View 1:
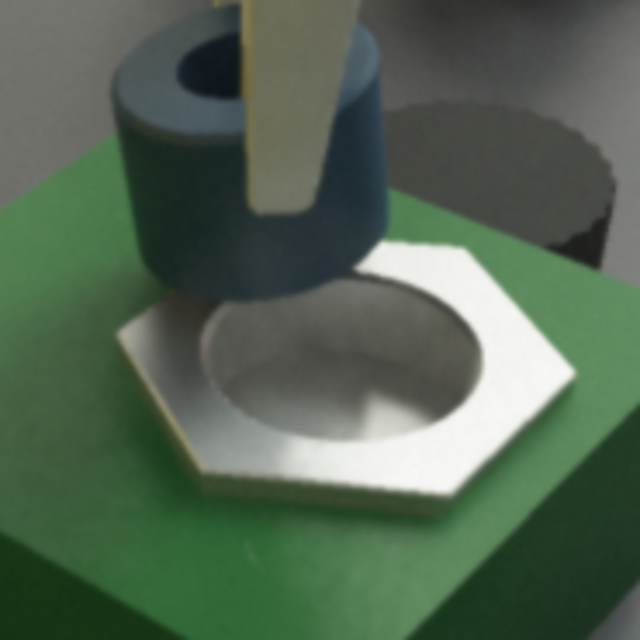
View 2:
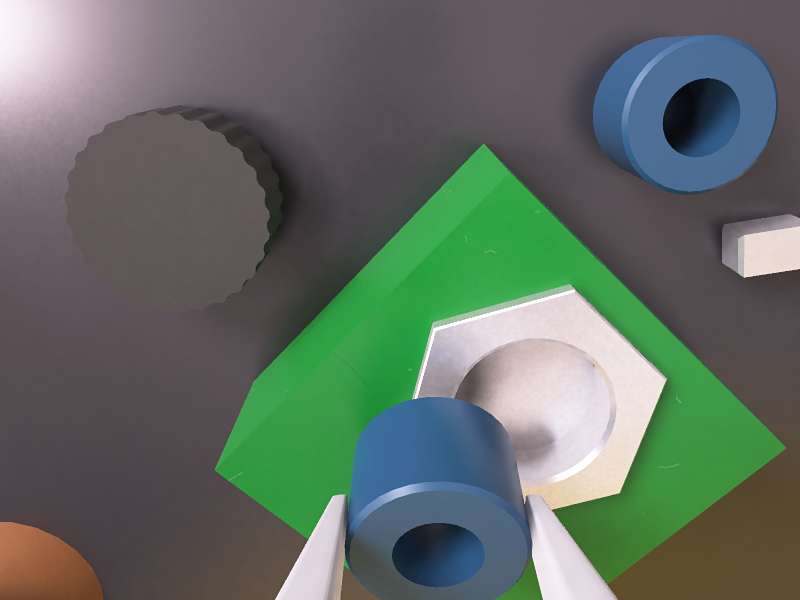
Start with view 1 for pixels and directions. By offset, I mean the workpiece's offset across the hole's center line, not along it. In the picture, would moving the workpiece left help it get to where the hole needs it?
No
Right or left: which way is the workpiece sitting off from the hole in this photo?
left
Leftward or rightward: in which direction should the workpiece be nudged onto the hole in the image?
Rightward
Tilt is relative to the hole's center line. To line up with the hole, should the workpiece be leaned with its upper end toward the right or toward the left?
Its upper end should be leaned toward the right.
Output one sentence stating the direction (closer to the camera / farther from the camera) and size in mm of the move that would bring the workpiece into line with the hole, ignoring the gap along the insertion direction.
Move it 17.7 mm closer to the camera.
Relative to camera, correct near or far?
Near
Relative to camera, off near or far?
Far
